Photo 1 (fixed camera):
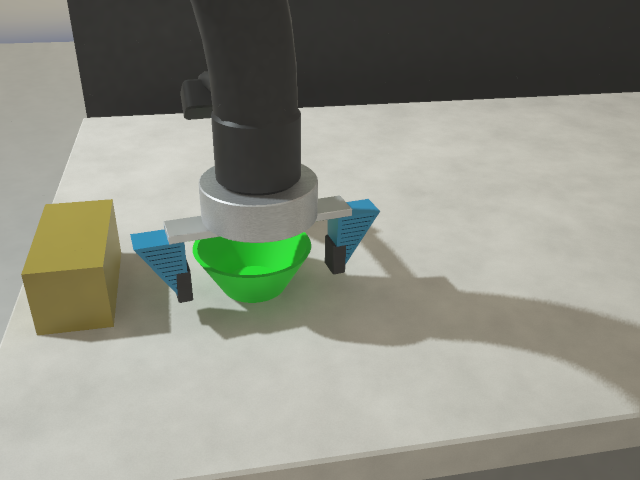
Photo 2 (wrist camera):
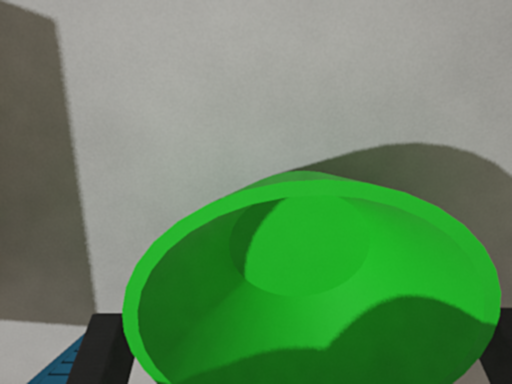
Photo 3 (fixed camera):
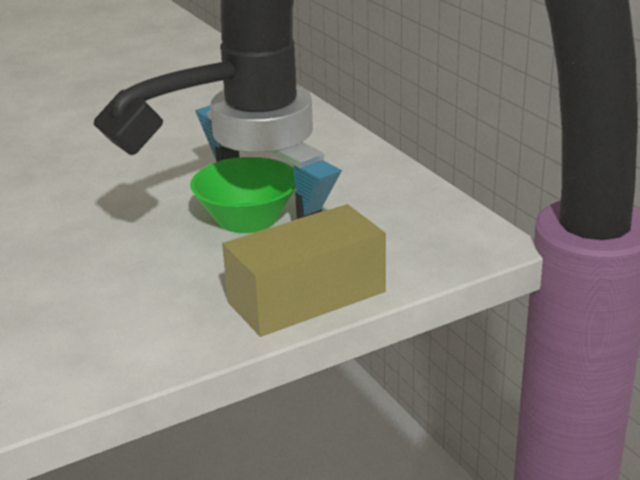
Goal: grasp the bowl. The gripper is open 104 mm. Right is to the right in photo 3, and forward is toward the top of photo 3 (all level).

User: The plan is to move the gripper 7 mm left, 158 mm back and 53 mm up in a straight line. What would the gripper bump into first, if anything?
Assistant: The bowl
